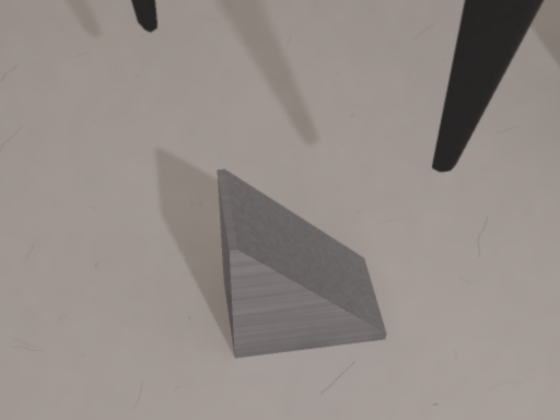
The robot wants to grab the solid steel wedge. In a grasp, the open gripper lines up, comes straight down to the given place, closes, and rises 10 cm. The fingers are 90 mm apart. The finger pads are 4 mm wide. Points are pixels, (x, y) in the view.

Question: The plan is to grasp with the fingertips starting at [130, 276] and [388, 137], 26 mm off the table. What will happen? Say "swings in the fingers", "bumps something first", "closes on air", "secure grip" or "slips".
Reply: slips
